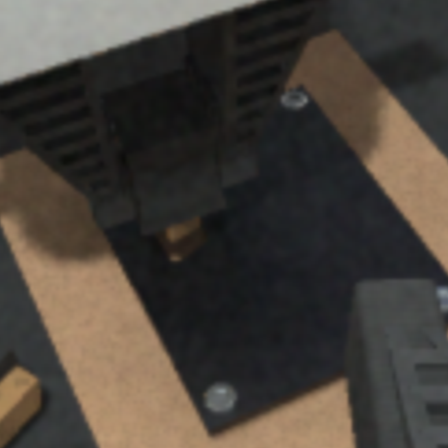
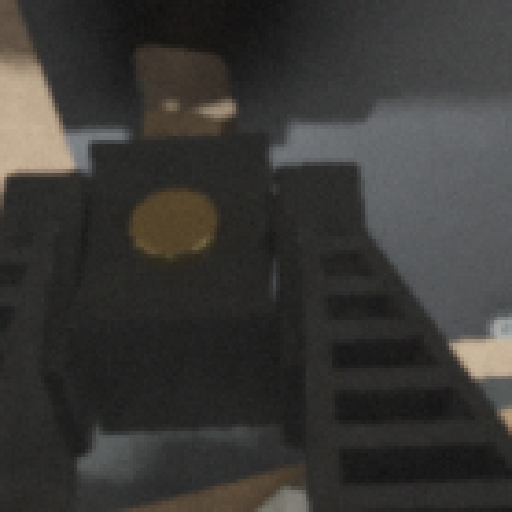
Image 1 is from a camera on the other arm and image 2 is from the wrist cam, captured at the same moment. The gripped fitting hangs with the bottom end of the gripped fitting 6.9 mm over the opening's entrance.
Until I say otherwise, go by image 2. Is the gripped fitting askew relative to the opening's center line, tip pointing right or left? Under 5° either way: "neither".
neither
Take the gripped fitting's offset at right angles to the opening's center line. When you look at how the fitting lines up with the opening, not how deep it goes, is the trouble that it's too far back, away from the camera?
Yes
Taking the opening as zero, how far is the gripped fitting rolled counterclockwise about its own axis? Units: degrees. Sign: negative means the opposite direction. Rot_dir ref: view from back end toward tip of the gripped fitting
-3
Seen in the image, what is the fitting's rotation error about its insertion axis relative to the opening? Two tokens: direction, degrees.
clockwise 3
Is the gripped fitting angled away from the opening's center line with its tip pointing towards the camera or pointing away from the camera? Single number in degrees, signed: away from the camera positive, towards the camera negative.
1
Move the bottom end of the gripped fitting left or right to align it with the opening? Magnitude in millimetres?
0 mm
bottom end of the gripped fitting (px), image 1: (174, 210)
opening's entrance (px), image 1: (175, 224)
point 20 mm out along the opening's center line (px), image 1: (163, 167)
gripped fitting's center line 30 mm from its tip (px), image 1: (155, 114)
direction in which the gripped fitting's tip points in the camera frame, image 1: [0.07, 0.56, 0.83]
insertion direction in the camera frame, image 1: [0.08, 0.54, 0.84]
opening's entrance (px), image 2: (189, 111)
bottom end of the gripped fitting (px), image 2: (189, 161)
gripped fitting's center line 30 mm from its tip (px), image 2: (183, 368)
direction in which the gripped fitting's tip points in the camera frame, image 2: [-0.05, -0.75, 0.66]
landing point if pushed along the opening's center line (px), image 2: (191, 121)
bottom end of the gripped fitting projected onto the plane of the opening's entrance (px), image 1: (178, 229)
